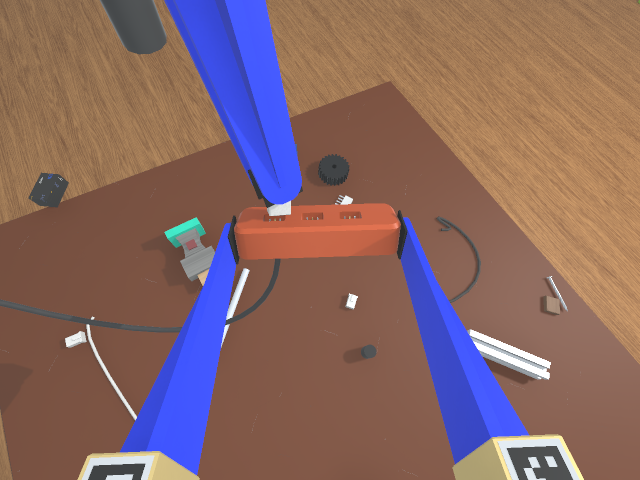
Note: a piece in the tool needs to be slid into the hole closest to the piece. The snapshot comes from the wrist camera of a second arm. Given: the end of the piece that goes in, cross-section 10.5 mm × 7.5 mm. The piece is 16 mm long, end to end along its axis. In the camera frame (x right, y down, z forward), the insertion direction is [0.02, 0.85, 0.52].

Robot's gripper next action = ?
Tilt the piece's tail end 5° left, pivoting on its tip. Turn it 16° clockwise, as seen from its tail end. Move the piece 2 mm left and 1 mm towards the camera. Then slide it straight in.
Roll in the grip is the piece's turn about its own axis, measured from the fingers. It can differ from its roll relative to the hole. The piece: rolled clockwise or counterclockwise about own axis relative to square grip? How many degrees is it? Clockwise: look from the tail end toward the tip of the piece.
11° clockwise
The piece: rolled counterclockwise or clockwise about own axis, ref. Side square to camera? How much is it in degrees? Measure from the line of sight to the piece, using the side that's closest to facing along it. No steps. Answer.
11° counterclockwise
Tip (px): [278, 212]
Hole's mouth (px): [274, 217]
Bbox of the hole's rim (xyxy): [262, 213, 286, 221]
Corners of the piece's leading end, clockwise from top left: [266, 210], [287, 208], [291, 214], [269, 216]
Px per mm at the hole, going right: 2.1
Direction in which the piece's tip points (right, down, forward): [-0.06, 0.87, 0.48]
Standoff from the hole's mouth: 2 mm
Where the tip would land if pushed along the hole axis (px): [279, 215]
